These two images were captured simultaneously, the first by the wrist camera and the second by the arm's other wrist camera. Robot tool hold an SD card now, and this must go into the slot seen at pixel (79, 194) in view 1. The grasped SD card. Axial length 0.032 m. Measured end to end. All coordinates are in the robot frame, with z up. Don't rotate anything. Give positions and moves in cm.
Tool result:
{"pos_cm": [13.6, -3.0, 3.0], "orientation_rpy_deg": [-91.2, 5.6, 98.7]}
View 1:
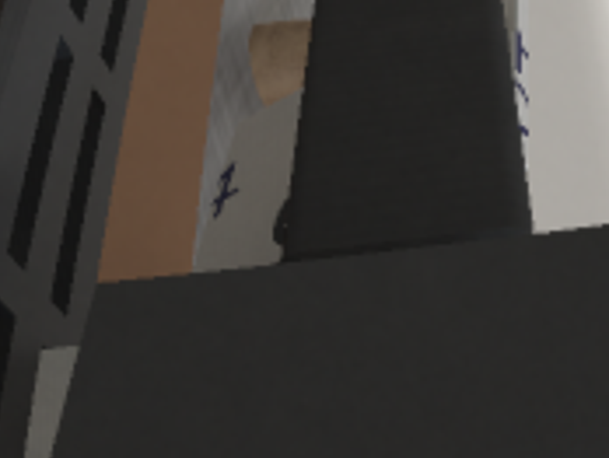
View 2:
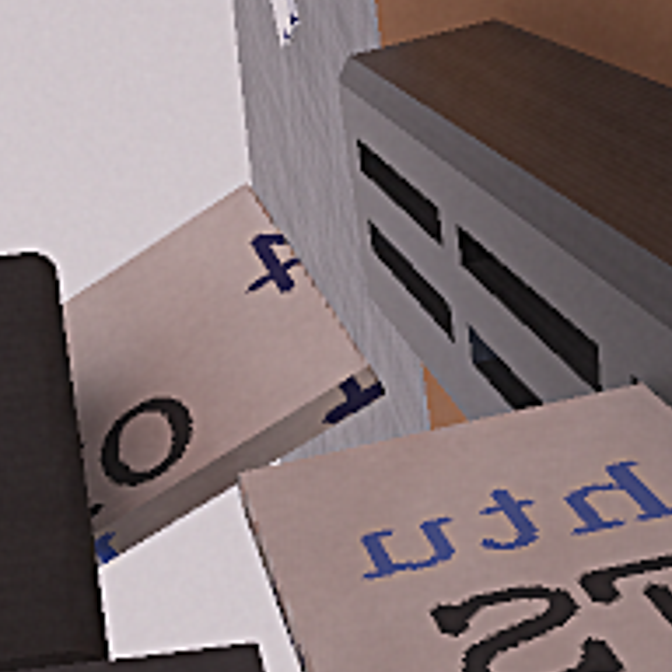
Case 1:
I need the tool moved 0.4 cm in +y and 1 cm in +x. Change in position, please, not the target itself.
[1.0, 0.4, 0.0]
